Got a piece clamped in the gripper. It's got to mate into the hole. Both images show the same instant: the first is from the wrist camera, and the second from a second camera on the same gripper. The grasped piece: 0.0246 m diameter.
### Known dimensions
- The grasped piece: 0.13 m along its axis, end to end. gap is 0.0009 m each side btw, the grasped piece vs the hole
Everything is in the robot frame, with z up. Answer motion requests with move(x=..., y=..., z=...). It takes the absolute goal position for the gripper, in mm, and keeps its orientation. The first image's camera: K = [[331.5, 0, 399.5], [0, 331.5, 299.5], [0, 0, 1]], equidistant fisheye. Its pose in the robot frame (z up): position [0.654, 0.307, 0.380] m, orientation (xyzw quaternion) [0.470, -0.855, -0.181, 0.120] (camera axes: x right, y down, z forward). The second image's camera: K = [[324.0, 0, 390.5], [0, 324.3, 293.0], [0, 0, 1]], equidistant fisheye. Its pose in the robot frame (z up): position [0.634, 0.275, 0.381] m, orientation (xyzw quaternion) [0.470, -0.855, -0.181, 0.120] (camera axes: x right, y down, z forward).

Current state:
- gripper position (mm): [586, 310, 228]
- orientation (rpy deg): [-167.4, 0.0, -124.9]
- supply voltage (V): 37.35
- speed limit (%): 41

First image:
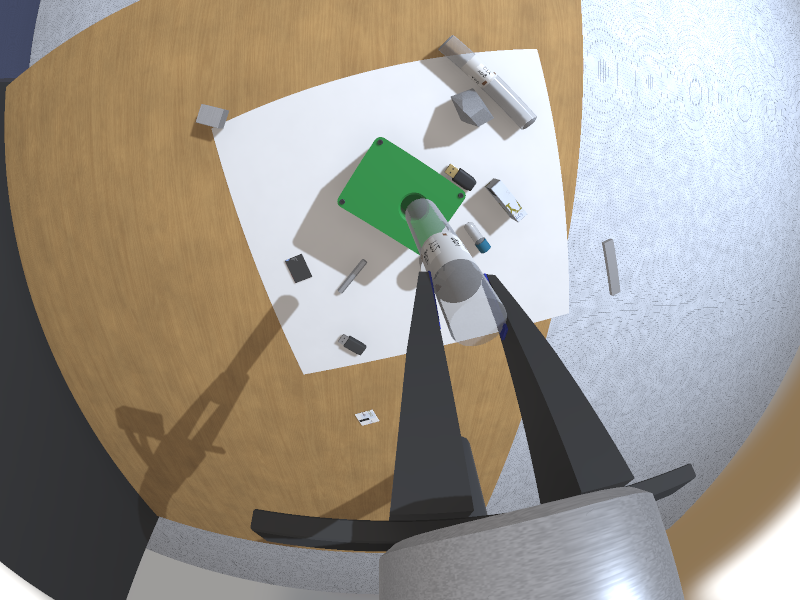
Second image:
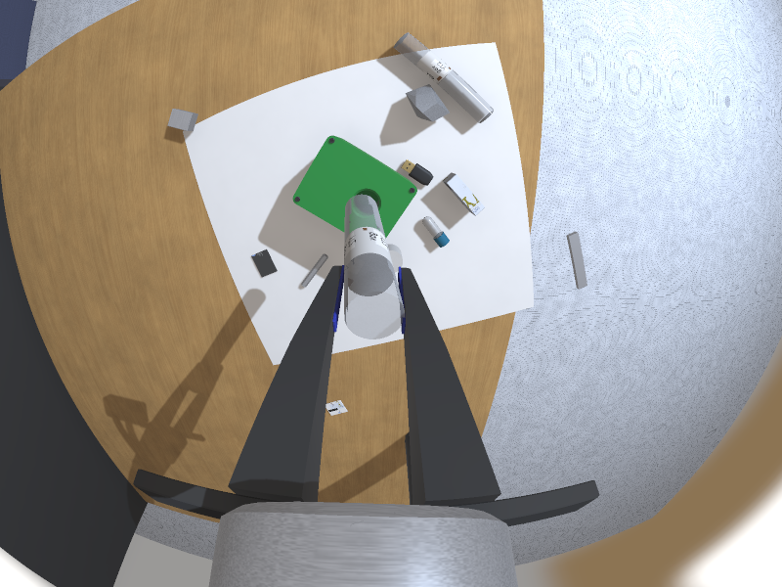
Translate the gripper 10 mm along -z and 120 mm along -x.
move(x=466, y=310, z=218)
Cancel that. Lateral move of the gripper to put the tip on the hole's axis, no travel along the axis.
move(x=579, y=314, z=228)
